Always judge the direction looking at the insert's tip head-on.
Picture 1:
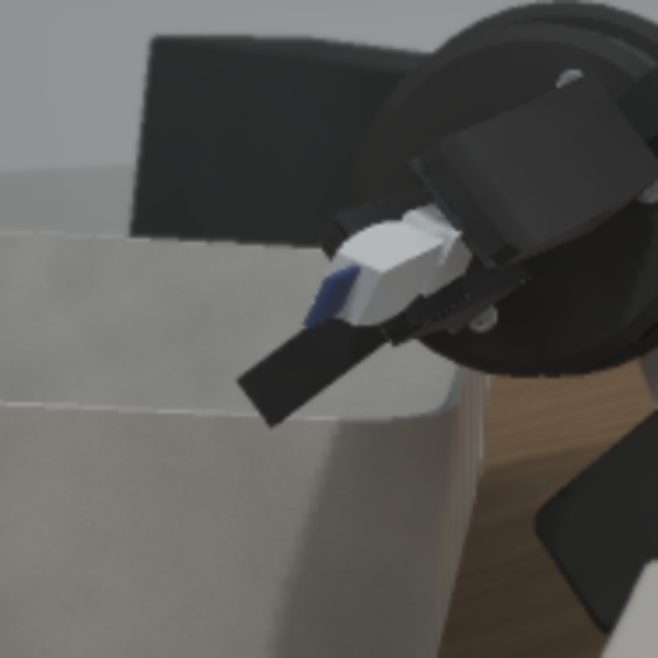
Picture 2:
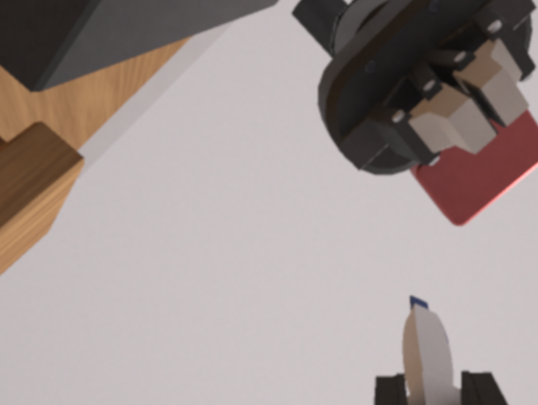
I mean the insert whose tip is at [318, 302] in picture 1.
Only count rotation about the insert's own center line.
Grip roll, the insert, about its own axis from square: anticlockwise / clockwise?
Anticlockwise
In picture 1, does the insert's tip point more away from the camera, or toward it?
Toward
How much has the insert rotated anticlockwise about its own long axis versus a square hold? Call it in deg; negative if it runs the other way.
28
